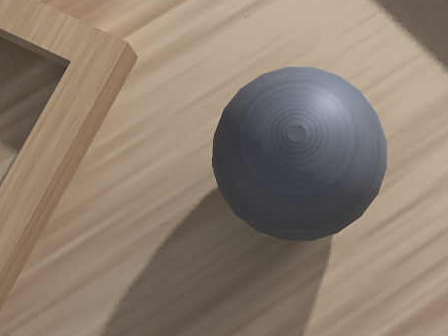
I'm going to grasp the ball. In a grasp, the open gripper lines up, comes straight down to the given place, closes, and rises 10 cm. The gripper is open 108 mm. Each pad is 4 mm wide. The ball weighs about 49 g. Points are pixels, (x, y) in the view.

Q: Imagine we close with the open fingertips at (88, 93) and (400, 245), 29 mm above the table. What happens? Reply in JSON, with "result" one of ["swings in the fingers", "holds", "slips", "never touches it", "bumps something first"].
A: {"result": "holds"}
